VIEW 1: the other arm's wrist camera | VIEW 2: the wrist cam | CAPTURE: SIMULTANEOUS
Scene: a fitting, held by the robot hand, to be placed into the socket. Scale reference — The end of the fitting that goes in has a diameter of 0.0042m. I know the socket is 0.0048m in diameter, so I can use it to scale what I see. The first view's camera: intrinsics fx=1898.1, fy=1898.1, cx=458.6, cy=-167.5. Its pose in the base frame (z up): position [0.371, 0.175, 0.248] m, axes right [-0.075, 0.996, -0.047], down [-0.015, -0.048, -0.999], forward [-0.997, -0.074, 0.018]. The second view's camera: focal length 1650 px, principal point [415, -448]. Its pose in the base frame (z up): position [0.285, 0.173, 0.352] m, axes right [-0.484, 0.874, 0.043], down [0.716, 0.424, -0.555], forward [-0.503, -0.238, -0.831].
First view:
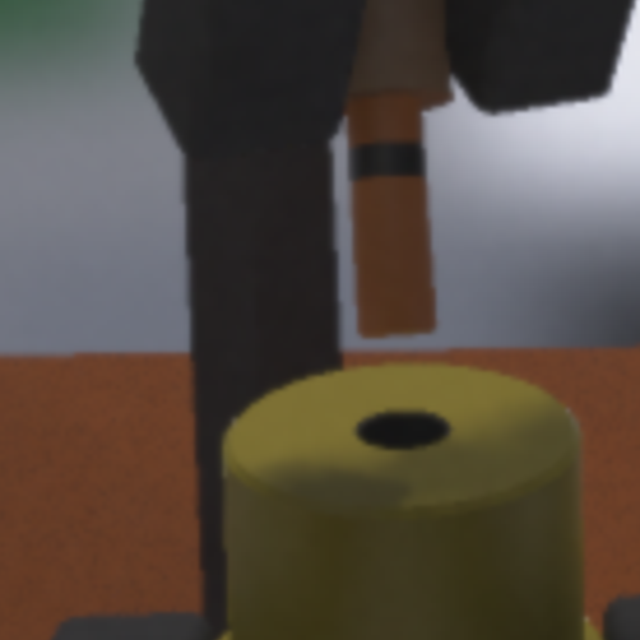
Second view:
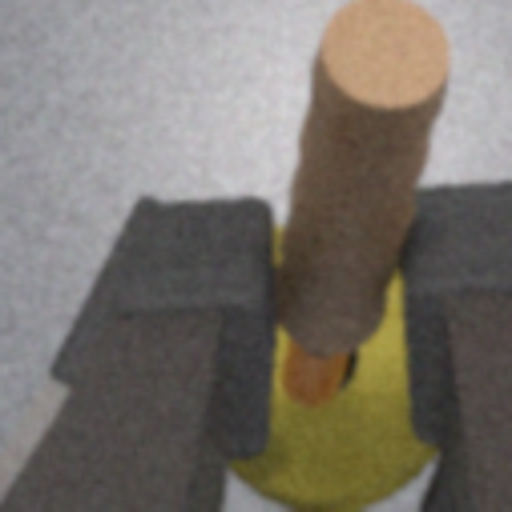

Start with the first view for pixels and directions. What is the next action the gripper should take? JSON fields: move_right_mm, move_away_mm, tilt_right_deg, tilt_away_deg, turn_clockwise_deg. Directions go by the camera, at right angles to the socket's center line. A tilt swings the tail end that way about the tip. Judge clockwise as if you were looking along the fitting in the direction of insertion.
{"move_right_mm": 0.2, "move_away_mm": 1.6, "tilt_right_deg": 2, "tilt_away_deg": -25, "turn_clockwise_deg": 0}
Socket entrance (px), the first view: [402, 429]
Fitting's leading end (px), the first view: [397, 333]
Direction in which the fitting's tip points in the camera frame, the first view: [0.07, 0.94, -0.32]
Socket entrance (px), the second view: [324, 356]
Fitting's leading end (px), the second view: [310, 378]
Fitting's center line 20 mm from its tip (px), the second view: [343, 234]
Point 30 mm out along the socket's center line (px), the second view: [308, 350]
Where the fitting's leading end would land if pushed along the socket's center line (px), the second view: [313, 378]
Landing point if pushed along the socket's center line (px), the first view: [400, 442]

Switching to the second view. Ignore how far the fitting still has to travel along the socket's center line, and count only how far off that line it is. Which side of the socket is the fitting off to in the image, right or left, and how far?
Left, 1 mm

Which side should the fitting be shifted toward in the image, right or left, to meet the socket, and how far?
Right, 1 mm

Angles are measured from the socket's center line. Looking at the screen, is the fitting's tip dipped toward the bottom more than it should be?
Yes
